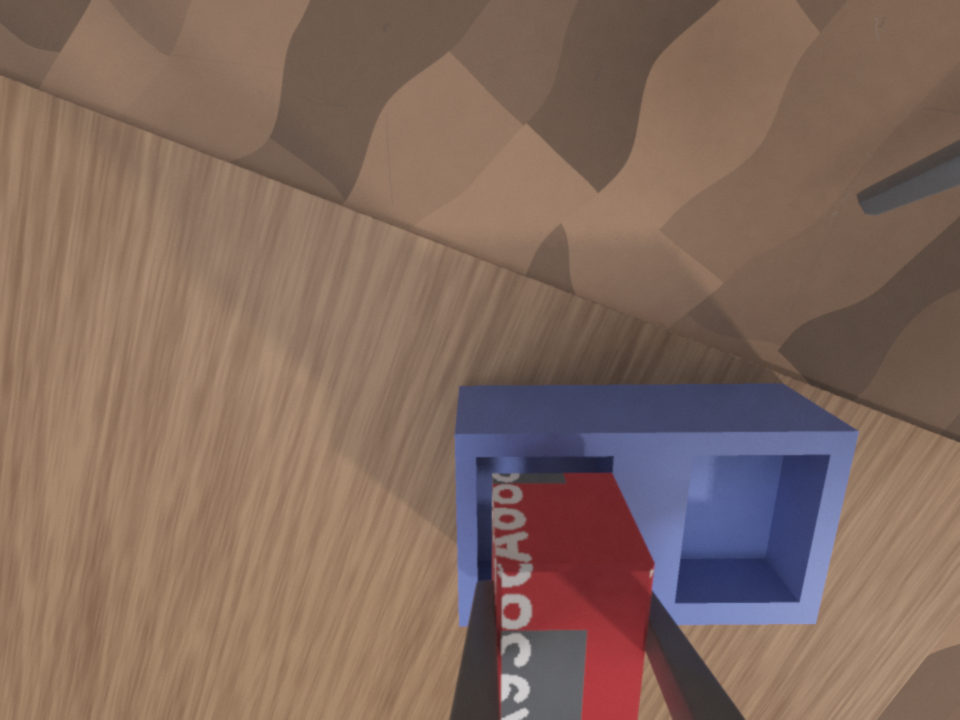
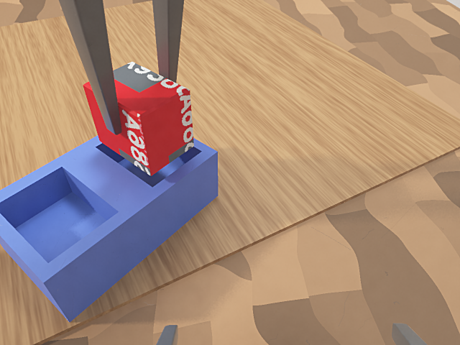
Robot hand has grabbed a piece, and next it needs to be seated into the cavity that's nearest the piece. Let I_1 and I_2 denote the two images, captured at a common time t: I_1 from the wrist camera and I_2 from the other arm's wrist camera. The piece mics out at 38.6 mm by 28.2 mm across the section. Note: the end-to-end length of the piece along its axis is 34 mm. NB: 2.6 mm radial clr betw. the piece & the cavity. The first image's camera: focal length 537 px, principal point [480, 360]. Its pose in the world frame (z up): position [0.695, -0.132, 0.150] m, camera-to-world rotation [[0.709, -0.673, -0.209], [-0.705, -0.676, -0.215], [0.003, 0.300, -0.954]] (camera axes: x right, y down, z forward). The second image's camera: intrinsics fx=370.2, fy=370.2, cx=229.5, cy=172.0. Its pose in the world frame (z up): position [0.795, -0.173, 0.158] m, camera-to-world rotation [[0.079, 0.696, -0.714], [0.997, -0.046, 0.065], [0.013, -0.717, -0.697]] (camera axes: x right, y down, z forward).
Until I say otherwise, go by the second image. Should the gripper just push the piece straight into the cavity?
Yes. It's lined up and straight, so guide it straight in.
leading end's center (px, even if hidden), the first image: [549, 540]
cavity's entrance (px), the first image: [542, 534]
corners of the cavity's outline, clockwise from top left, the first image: [476, 457], [613, 456], [602, 604], [477, 605]
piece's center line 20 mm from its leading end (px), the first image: [560, 599]
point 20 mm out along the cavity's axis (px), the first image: [552, 589]
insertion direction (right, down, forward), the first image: [0.00, -0.30, 0.95]
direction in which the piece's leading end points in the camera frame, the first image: [0.00, -0.30, 0.95]
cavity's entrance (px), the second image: [148, 149]
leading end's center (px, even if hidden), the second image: [146, 145]
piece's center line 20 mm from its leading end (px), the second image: [140, 111]
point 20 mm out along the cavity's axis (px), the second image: [142, 117]
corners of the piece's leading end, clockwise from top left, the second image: [102, 142], [142, 119], [191, 147], [151, 175]
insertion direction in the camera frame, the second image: [-0.01, 0.72, 0.70]
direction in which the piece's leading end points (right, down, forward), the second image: [-0.01, 0.72, 0.70]
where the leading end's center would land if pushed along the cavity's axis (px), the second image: [148, 151]
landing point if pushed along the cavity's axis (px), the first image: [547, 530]
